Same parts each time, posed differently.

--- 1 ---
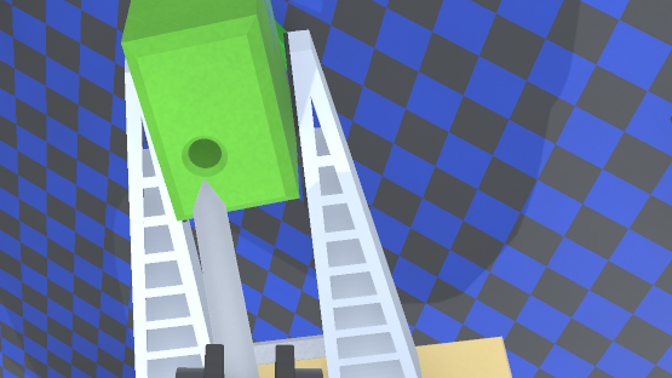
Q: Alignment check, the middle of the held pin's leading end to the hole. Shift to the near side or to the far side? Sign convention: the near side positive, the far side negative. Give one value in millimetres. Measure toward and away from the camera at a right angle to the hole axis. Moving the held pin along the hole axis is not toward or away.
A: -1.5
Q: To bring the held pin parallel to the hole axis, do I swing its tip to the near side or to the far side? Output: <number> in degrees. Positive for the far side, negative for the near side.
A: 4
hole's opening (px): (204, 156)
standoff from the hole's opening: 10.3 mm

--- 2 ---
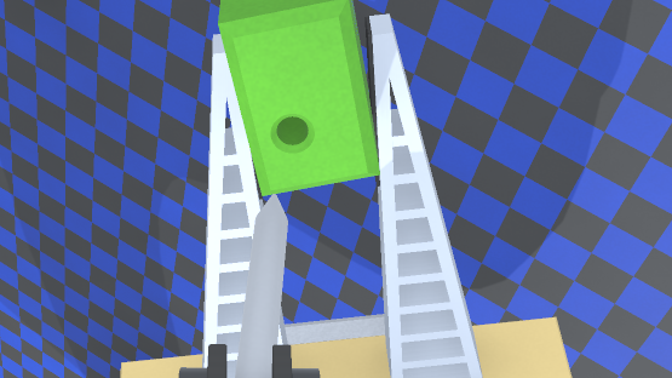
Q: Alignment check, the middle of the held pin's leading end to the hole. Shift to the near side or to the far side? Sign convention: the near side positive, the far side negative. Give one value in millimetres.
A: 0.1
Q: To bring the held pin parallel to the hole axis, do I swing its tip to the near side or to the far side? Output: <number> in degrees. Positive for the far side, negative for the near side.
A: 1
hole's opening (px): (292, 133)
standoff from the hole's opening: 19.2 mm

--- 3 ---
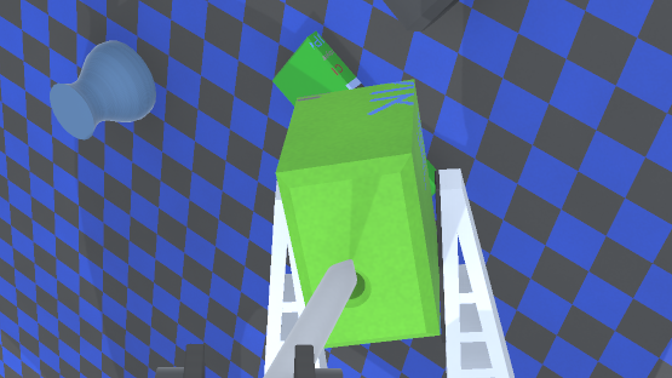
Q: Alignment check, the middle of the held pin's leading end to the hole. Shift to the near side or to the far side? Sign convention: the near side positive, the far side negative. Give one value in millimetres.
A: -4.8
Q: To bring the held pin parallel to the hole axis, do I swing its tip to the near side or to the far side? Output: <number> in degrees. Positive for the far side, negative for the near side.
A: -6
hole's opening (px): (348, 288)
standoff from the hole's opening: 0.2 mm

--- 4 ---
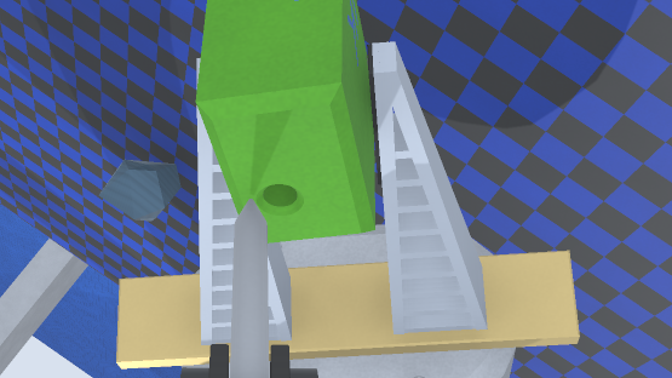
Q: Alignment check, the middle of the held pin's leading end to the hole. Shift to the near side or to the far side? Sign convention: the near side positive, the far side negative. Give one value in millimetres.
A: -0.1
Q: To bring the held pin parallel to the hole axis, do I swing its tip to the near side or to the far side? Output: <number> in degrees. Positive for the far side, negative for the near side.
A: -18
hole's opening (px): (279, 200)
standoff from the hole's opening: 0.4 mm

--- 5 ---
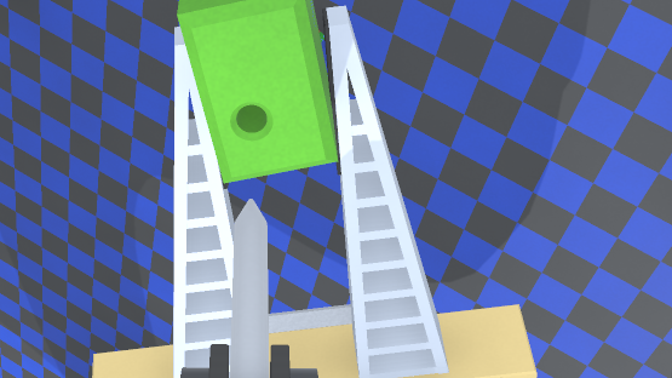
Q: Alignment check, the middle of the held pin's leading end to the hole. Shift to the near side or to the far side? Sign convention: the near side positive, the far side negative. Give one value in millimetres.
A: 0.0
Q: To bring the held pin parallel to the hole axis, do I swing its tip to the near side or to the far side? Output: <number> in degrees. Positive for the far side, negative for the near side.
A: 0
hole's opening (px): (251, 121)
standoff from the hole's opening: 25.3 mm

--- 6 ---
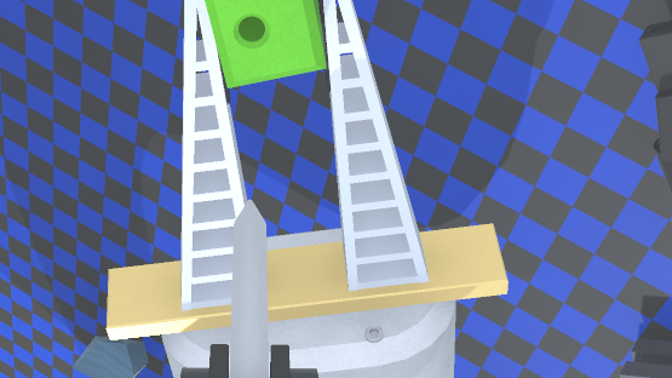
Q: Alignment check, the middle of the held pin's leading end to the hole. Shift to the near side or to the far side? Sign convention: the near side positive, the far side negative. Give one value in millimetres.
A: 0.2
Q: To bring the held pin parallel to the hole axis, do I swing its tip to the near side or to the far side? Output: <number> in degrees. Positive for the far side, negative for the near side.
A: 0
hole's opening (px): (251, 31)
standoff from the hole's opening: 63.2 mm

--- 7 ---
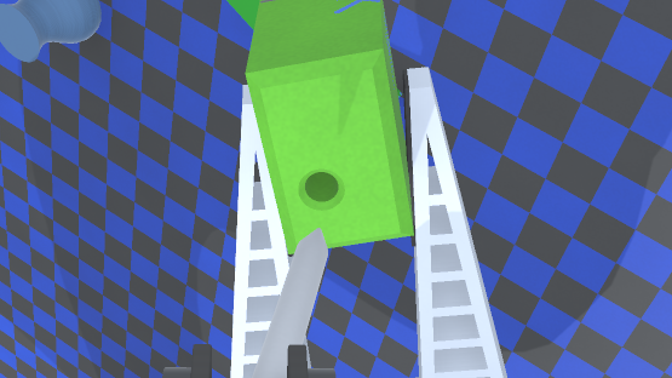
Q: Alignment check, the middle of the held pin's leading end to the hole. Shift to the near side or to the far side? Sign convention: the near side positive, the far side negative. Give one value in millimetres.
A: 3.6
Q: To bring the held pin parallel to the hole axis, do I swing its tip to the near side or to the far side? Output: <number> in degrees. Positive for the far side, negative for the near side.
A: -4
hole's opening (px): (321, 190)
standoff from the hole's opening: 5.9 mm

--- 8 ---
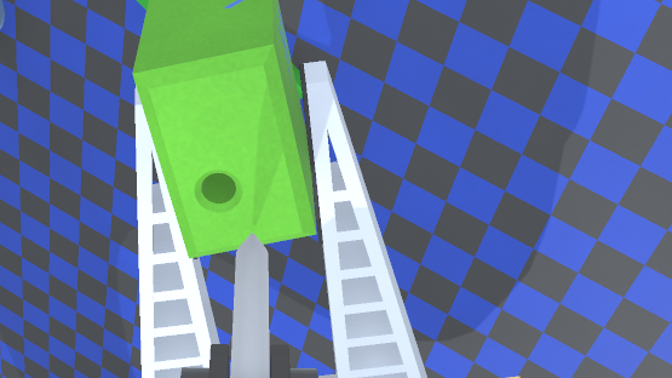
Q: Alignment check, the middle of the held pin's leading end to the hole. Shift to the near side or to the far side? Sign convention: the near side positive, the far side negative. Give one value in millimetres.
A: 6.9
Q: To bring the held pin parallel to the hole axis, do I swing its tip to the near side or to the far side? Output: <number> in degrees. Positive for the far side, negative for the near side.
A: -6
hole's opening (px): (218, 191)
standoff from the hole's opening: 0.7 mm
